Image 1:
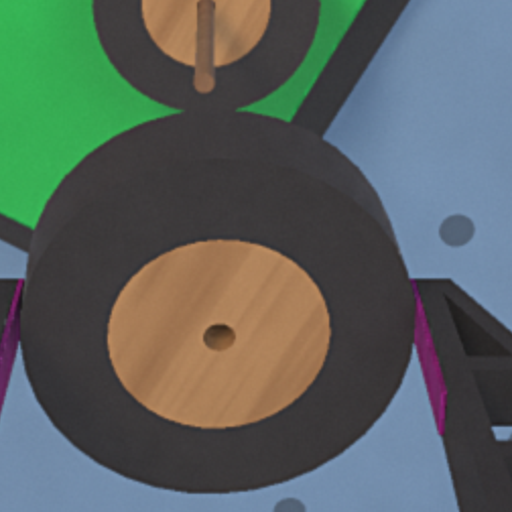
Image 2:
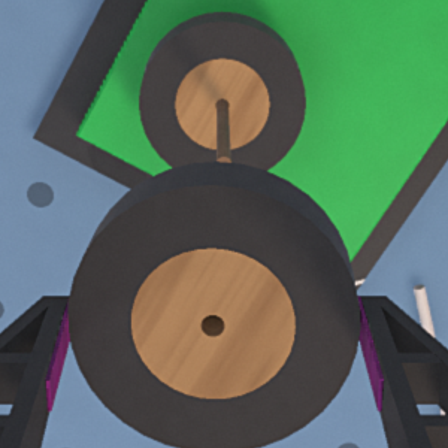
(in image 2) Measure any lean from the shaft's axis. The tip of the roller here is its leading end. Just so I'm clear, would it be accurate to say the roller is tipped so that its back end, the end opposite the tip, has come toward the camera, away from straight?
Yes

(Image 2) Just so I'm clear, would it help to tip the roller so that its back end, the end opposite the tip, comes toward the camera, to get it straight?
No

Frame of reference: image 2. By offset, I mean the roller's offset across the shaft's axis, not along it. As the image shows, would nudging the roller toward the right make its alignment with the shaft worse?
No

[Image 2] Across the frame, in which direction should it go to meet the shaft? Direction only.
right

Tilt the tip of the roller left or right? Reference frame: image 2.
Left

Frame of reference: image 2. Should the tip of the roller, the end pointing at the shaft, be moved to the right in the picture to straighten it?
No

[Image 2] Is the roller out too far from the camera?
No

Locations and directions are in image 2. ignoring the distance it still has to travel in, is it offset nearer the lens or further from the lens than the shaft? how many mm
nearer the lens, 1.7 mm
